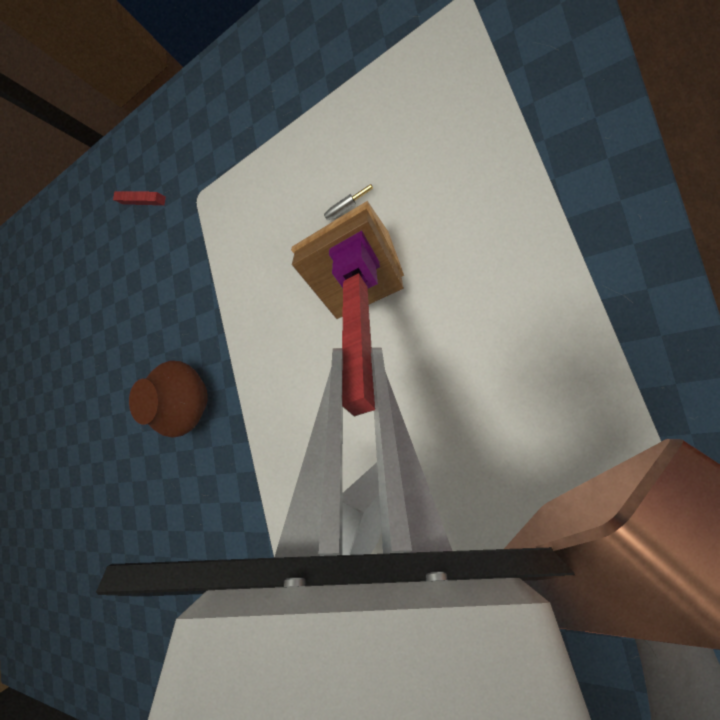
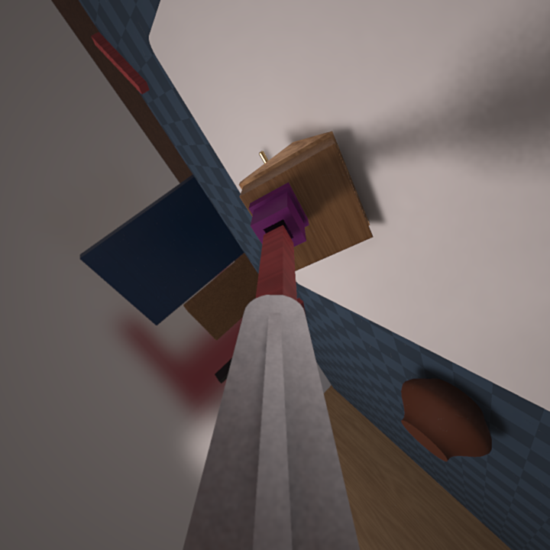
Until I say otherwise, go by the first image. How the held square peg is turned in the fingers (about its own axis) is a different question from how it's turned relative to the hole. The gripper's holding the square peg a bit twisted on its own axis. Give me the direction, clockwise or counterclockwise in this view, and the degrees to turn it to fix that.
Clockwise, 30.2°
